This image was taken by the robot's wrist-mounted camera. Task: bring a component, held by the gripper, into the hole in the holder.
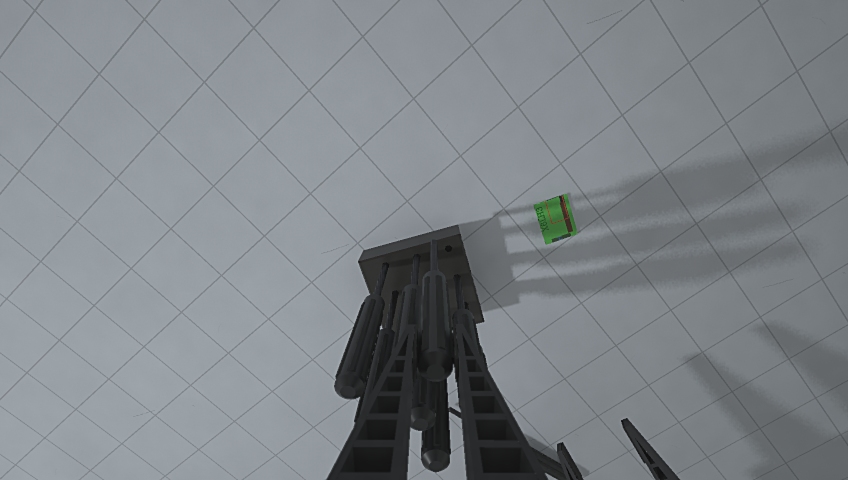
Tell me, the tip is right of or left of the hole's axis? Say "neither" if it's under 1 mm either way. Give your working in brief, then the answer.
Tip at (433, 242), hole at (448, 248)
Gap along the axis ≈ 10.9 mm
Pushed straight in, it lands at (433, 237)
Its miss has a component of 14.1 px left
Scale that way ≈ 1.47 px/mm
Offset = 14.1 / 1.47 = 9.6 mm
Answer: left
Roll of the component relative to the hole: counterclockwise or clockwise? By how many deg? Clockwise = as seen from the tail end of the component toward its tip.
Unclear from this view: somewhere between 48° clockwise and 10° clockwise. I'd look again from closer, or from another side.
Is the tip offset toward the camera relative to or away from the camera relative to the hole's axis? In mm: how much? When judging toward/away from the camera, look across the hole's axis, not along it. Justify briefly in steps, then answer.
Tip at (433, 242), hole at (448, 248)
Gap along the axis ≈ 10.9 mm
Pushed straight in, it lands at (433, 237)
Its miss has a component of 12.5 px toward the camera
Scale that way ≈ 1.39 px/mm
Offset = 12.5 / 1.39 = 9.0 mm
Answer: toward, 9.0 mm
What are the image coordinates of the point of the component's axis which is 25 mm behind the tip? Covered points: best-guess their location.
(433, 255)
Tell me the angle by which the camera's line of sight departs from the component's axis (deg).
18°
